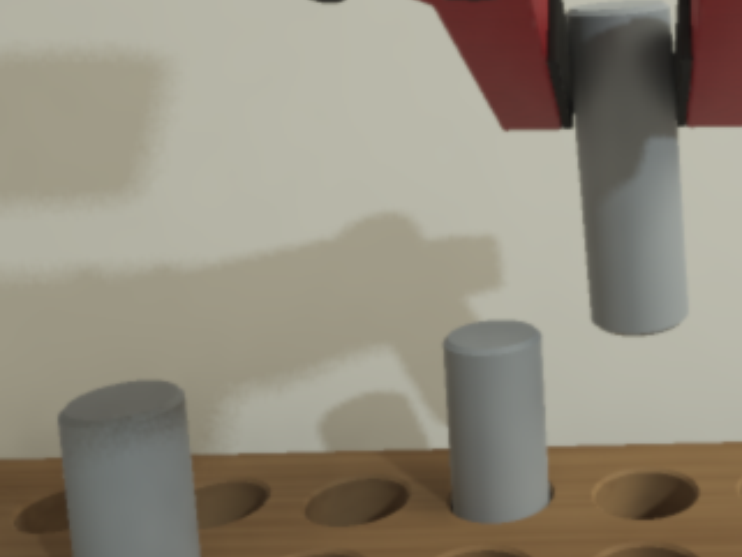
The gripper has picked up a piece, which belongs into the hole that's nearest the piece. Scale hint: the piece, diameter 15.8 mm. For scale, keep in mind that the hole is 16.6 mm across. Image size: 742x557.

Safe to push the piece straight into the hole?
No. Tilt the piece's tail end 2 degrees right and 5 degrees away from the camera, pivoting on its leading end. Then push it straight in.
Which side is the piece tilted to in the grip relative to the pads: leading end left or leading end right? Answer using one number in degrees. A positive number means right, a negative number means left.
3
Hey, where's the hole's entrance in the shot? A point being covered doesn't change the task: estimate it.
x=645, y=492
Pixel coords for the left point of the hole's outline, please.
x=595, y=494
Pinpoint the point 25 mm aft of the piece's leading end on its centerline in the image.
x=629, y=167
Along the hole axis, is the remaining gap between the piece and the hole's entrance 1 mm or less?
No
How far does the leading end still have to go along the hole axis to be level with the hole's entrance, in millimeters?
29.7 mm
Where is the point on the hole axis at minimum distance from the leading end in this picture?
x=639, y=318
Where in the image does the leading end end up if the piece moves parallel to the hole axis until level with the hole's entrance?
x=645, y=492
